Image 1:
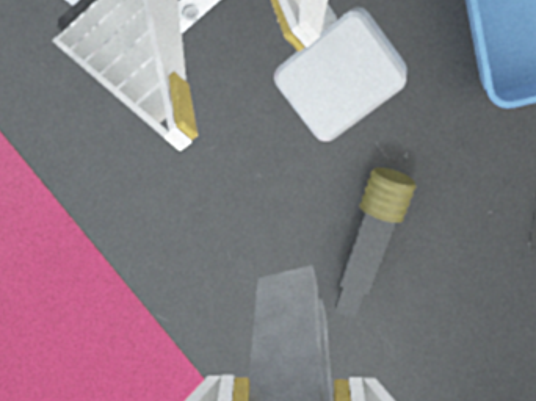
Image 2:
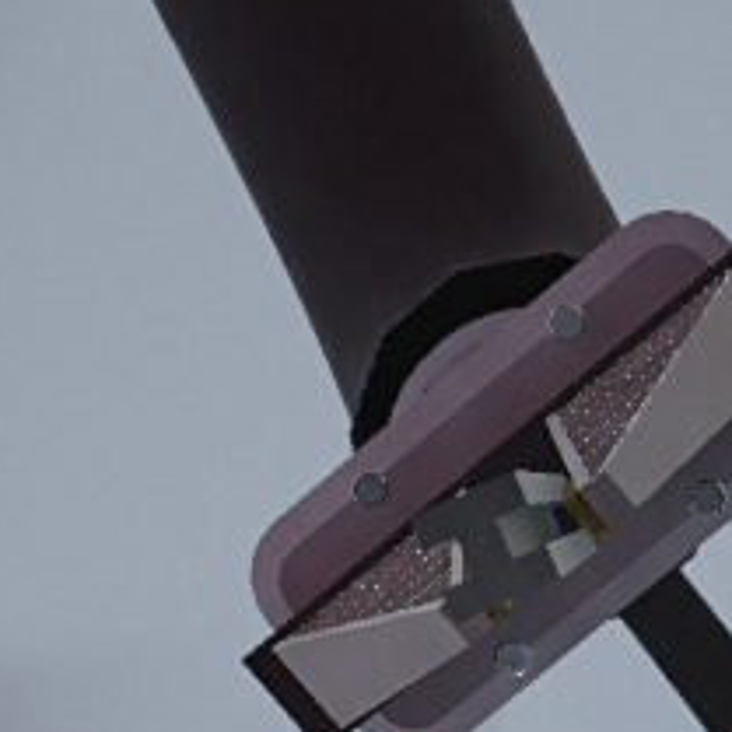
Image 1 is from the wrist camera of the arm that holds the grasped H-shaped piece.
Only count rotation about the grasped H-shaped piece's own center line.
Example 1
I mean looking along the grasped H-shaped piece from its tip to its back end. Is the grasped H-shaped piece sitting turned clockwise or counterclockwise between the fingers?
Clockwise
